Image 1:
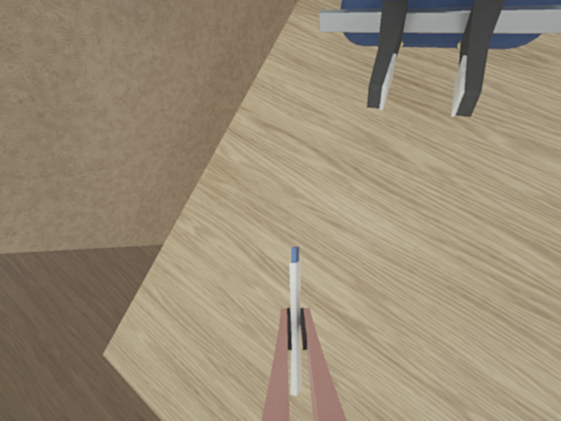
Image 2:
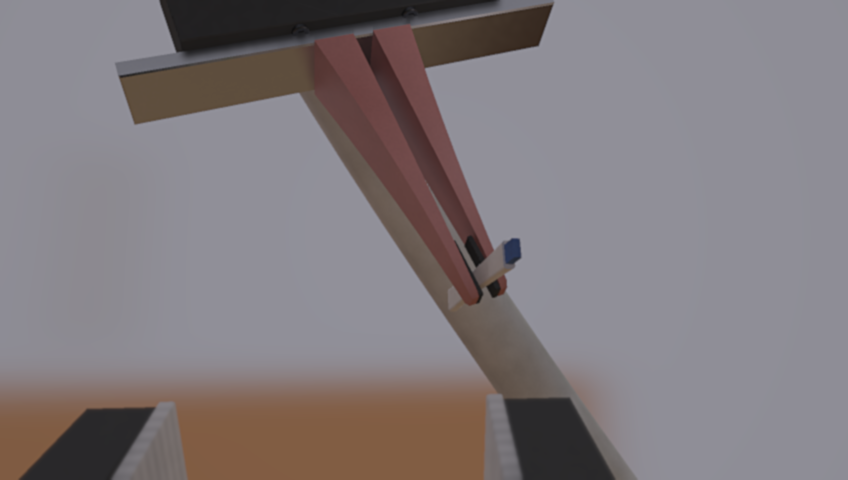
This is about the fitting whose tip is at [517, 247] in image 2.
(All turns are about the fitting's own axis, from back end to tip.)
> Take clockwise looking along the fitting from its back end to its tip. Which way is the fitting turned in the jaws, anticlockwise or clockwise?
Anticlockwise
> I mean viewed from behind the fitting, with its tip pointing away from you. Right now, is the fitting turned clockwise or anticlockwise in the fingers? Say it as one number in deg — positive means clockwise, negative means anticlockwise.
-18
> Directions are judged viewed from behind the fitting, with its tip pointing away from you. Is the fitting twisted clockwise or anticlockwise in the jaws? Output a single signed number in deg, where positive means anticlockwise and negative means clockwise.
18
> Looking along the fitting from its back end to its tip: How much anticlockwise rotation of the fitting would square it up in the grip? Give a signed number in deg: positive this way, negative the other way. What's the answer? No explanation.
-18
